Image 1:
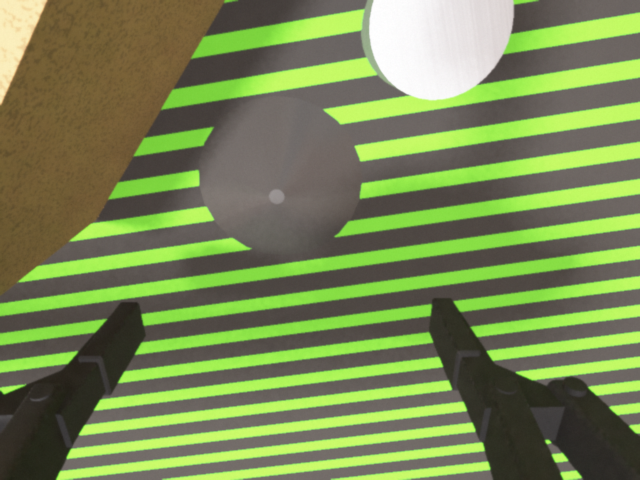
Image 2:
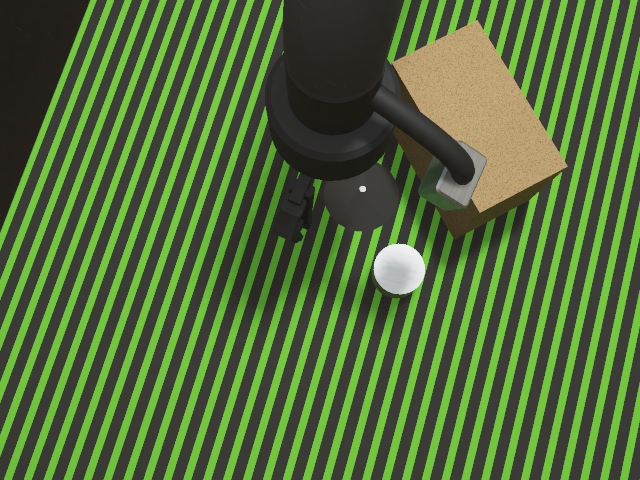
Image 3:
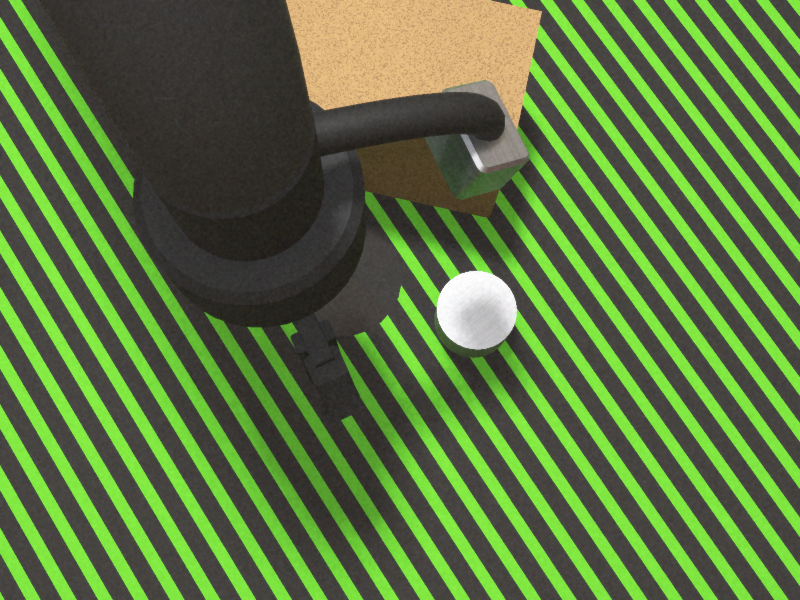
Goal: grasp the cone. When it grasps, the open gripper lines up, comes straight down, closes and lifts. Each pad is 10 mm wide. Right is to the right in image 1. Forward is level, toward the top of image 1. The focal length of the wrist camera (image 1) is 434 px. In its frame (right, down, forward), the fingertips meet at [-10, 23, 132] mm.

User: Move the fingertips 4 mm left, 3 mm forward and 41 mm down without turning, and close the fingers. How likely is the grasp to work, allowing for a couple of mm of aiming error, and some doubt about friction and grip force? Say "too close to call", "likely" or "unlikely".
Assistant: unlikely

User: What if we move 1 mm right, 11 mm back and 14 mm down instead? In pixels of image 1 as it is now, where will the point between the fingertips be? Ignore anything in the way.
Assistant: [294, 320]

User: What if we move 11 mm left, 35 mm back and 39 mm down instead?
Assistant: [269, 334]

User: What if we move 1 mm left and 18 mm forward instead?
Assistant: [282, 264]

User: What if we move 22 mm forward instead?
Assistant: [284, 250]

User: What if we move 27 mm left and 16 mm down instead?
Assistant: [208, 291]

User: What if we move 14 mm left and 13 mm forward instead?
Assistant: [237, 278]

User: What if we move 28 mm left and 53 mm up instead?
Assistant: [123, 475]

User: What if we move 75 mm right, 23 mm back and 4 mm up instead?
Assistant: [523, 383]
